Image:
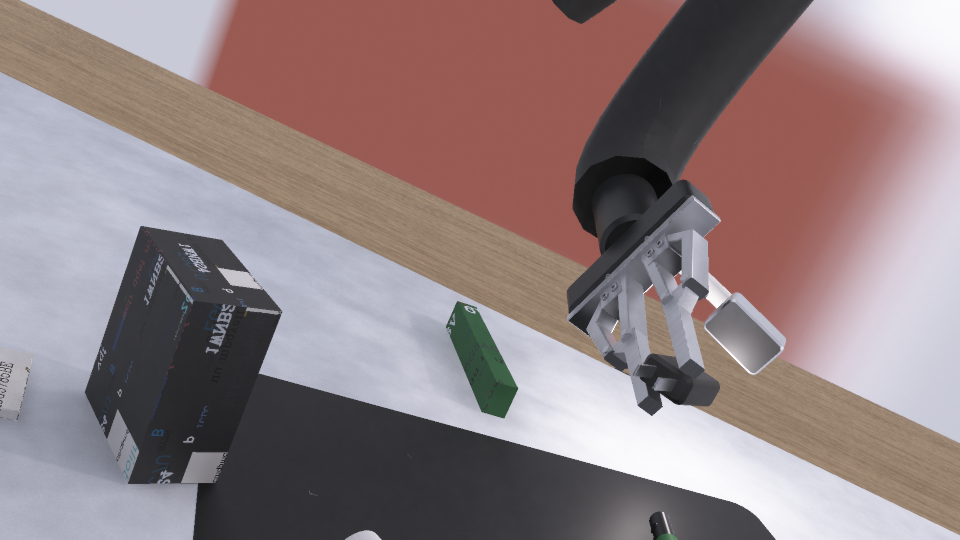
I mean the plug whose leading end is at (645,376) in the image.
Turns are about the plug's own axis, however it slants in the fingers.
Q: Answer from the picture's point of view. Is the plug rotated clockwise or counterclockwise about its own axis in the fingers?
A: Counterclockwise
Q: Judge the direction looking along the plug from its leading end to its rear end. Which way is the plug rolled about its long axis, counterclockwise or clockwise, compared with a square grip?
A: Counterclockwise
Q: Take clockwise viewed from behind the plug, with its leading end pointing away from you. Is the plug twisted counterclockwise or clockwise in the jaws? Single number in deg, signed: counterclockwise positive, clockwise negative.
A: -20
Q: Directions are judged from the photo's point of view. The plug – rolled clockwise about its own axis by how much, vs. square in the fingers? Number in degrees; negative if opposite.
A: -20
